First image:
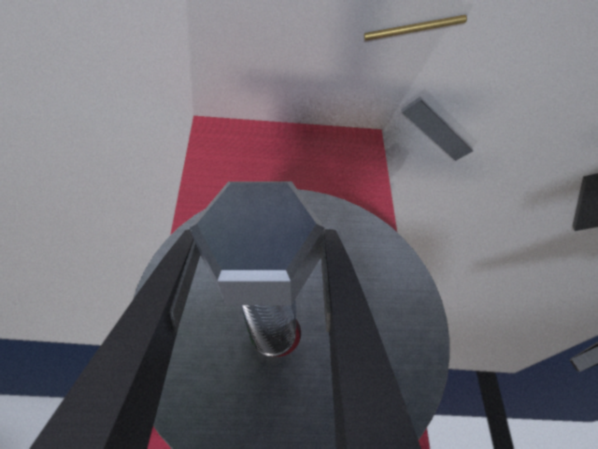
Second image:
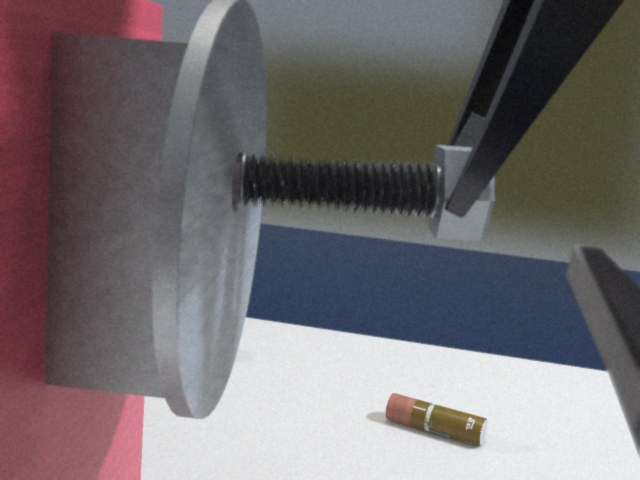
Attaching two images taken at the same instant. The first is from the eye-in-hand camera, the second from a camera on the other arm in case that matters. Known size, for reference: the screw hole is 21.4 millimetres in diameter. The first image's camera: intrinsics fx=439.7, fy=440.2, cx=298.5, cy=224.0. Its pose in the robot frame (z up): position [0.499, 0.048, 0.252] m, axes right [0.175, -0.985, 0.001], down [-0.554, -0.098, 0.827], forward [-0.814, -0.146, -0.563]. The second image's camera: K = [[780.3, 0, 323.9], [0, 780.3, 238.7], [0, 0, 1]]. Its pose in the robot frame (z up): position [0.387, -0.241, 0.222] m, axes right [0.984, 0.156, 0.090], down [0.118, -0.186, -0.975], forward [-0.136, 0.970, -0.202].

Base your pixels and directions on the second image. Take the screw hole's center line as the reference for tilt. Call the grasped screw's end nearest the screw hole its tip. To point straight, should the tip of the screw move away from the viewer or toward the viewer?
away
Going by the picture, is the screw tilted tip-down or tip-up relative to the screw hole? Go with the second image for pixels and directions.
tip-down
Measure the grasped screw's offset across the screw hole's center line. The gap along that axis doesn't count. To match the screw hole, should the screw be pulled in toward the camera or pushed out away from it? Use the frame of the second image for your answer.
Pulled in
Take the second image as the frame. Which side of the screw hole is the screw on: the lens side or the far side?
the far side
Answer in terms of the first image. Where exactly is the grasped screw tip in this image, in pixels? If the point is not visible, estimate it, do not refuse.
(273, 334)
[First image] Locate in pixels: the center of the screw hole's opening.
(276, 332)
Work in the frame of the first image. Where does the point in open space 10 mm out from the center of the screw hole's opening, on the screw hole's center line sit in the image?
(278, 323)
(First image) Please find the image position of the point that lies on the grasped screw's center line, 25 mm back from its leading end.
(269, 312)
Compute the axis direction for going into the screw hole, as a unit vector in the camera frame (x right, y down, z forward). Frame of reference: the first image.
[-0.10, 0.56, 0.82]
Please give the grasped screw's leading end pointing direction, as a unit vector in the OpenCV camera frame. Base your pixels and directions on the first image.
[0.00, 0.54, 0.84]
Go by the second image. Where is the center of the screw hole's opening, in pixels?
(238, 182)
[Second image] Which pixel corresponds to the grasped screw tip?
(242, 178)
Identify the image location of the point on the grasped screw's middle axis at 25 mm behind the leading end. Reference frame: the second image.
(312, 183)
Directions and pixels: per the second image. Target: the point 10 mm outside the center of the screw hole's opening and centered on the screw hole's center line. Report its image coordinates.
(265, 185)
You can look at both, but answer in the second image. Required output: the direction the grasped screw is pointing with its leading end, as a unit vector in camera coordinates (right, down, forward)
[-1.00, -0.06, -0.03]
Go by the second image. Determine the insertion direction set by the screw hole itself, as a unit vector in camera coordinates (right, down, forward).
[-0.99, -0.10, 0.06]
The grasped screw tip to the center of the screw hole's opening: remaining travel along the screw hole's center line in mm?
1 mm
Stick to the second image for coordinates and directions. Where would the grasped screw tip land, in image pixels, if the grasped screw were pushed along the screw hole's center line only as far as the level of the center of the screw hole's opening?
(239, 178)
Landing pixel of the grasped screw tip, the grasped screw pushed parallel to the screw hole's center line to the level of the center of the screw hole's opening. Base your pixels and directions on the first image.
(272, 334)
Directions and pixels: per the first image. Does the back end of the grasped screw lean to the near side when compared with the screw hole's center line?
Yes
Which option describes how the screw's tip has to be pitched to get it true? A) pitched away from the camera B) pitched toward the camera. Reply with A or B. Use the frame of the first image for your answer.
B
